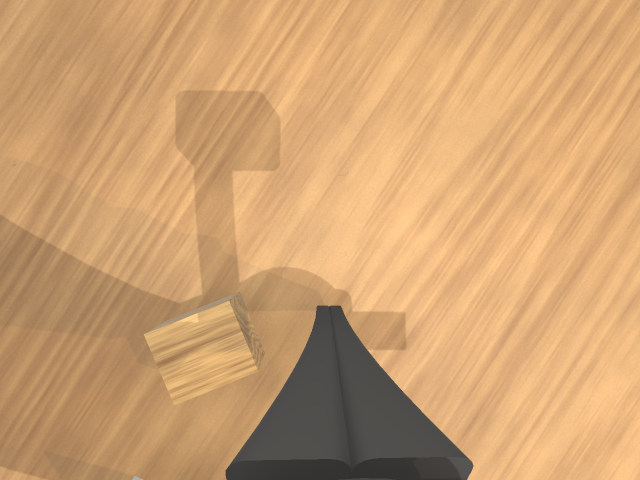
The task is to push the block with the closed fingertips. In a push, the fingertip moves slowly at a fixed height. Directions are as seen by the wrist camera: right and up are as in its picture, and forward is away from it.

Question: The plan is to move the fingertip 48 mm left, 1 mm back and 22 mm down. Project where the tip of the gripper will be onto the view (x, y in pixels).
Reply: (226, 359)

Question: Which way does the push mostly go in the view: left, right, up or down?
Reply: left

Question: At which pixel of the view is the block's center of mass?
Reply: (209, 344)

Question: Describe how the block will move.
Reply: It slides, and turns clockwise by about 40° (seen from above).
